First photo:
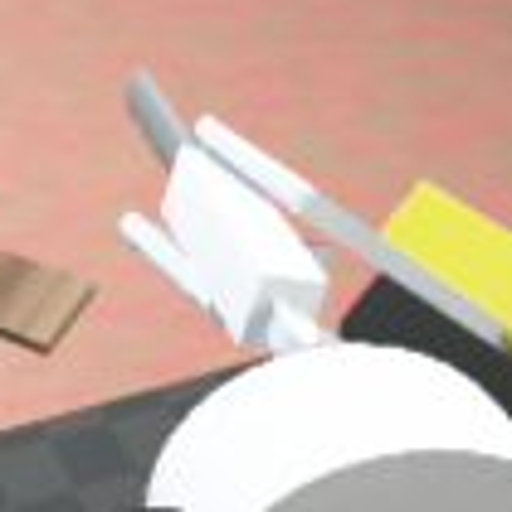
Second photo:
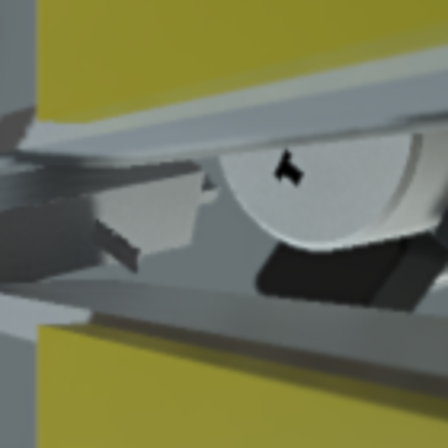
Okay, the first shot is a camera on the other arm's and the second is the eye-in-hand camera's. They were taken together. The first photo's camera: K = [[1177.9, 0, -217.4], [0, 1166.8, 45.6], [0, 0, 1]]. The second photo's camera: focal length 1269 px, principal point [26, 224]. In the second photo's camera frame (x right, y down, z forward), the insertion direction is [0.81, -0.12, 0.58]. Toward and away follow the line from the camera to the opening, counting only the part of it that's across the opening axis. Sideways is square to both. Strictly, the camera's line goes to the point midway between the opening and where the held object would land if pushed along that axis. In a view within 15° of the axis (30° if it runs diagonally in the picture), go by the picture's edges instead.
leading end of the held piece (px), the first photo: [302, 344]
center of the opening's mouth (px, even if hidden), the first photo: [354, 430]
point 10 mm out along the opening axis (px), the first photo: [312, 371]
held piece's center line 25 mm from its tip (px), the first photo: [226, 227]
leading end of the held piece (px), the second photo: [211, 187]
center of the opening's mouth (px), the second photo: [289, 171]
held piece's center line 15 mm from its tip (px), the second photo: [117, 207]
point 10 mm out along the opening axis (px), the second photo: [236, 178]
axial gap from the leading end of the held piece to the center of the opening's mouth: 15.3 mm
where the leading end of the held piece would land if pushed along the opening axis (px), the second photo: [295, 175]
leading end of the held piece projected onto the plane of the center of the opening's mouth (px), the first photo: [366, 431]

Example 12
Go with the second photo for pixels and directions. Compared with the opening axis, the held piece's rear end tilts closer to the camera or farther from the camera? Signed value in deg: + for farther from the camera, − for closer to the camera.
2

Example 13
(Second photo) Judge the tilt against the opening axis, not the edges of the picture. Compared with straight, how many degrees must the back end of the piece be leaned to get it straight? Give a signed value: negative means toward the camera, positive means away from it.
-2°

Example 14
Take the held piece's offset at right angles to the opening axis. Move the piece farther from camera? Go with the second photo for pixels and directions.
Yes

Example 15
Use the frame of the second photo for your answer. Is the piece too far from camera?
No

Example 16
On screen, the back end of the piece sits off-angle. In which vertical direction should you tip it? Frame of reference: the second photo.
Up

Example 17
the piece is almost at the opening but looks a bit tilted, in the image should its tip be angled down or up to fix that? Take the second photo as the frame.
its tip should be angled down.

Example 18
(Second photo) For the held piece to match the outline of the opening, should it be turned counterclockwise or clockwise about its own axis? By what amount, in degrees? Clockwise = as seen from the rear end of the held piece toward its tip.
Can't tell exactly from this view: somewhere between 29° clockwise and 4° counterclockwise. I'd look again from closer, or from another side.

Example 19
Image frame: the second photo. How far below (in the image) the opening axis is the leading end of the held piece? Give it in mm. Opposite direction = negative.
0.7

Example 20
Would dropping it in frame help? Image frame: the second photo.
No

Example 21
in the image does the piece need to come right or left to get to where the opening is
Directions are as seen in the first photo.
left
